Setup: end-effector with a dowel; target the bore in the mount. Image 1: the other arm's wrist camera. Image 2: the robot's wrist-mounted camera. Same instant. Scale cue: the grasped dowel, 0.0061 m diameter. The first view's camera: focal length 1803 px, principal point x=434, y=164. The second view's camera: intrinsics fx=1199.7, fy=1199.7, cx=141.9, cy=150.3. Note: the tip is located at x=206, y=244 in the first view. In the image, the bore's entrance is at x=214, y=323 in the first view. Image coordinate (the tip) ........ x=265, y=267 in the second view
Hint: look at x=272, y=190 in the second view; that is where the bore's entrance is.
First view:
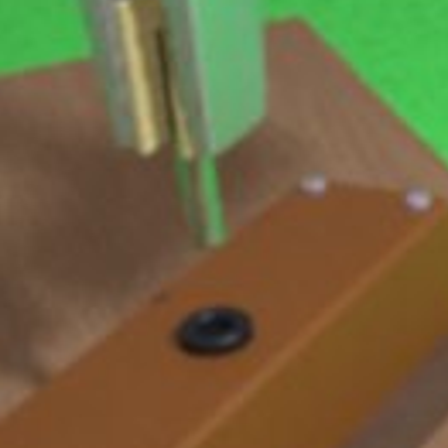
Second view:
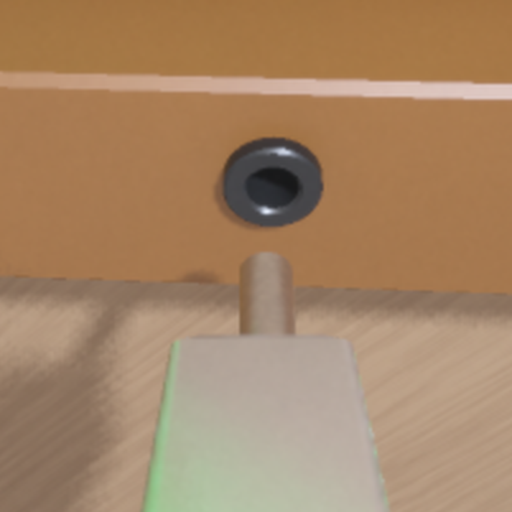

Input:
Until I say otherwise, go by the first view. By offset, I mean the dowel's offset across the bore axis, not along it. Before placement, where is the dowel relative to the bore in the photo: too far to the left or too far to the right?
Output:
It's too far to the right.

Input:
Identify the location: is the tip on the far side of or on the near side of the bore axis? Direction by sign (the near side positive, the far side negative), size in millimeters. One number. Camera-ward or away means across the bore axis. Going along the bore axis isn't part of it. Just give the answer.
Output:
-0.9
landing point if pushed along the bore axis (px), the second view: x=263, y=191
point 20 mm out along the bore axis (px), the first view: x=197, y=213
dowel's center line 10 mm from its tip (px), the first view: x=198, y=187
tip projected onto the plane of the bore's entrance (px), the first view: x=217, y=320
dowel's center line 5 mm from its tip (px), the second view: x=266, y=297
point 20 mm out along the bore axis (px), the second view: x=276, y=303

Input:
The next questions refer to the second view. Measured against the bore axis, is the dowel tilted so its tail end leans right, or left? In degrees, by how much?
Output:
0 degrees
